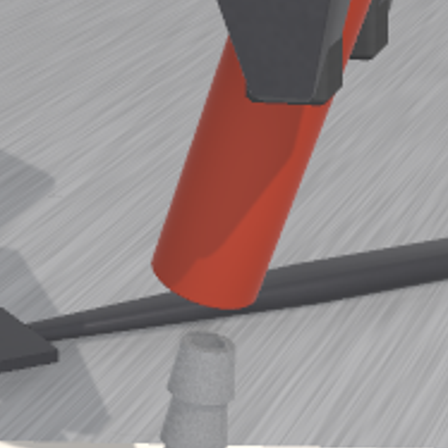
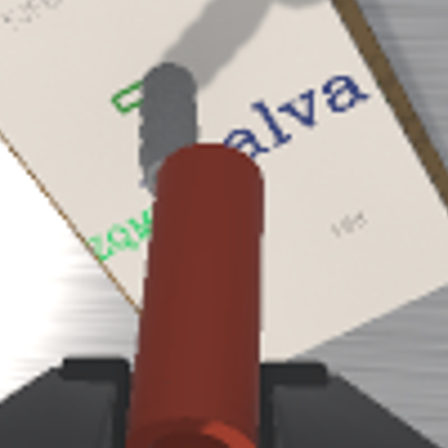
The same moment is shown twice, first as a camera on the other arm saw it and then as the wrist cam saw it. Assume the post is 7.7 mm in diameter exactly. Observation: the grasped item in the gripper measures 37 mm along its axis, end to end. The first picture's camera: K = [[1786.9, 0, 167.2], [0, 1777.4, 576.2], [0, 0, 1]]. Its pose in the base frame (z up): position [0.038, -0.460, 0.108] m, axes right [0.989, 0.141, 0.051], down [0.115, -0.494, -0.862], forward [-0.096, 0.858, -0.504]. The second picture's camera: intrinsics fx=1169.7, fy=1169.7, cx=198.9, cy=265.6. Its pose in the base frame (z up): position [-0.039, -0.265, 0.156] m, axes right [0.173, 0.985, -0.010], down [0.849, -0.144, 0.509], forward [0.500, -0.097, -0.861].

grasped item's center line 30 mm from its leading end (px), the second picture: (195, 395)
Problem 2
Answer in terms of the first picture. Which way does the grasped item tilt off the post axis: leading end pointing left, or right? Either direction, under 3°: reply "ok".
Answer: left
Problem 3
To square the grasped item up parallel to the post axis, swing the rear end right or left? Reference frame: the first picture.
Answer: left
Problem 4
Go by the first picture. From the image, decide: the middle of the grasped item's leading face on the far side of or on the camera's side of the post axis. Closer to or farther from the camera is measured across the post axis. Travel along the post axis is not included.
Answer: far side
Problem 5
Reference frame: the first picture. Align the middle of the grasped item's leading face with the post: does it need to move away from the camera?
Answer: no
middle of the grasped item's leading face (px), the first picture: (203, 280)
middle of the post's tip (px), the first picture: (208, 342)
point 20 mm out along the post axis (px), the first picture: (235, 162)
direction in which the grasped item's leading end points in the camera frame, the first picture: [-0.30, 0.75, 0.59]
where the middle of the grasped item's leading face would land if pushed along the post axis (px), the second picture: (208, 159)
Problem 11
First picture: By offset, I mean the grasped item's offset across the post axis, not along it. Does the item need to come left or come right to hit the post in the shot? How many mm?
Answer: Right, 1.5 mm
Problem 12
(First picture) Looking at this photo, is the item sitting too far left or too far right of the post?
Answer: It's sitting too far left.
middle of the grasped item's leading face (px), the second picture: (210, 182)
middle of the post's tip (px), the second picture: (170, 179)
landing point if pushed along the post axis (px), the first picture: (197, 324)
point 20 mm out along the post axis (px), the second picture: (172, 277)
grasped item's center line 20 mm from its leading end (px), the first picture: (263, 115)
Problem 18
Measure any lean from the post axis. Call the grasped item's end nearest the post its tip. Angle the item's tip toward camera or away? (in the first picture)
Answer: toward
